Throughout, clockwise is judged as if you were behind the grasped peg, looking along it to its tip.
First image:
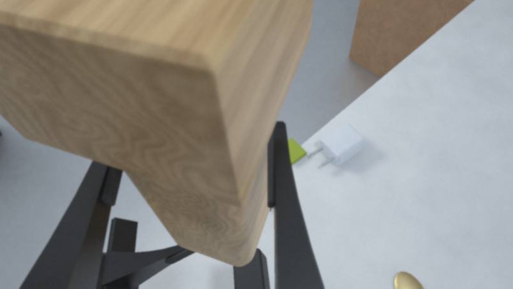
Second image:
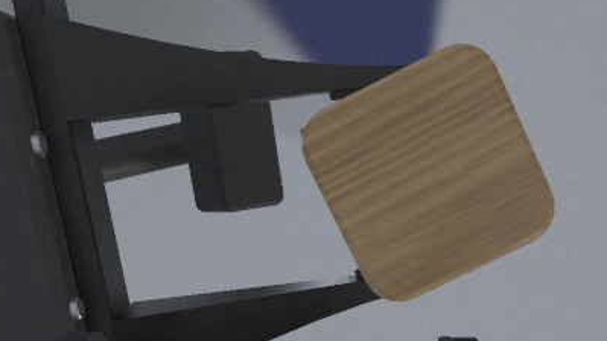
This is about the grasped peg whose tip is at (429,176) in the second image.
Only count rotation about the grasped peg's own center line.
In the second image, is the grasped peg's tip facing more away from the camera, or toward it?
Toward
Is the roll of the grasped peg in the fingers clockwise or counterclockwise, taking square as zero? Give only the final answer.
Clockwise
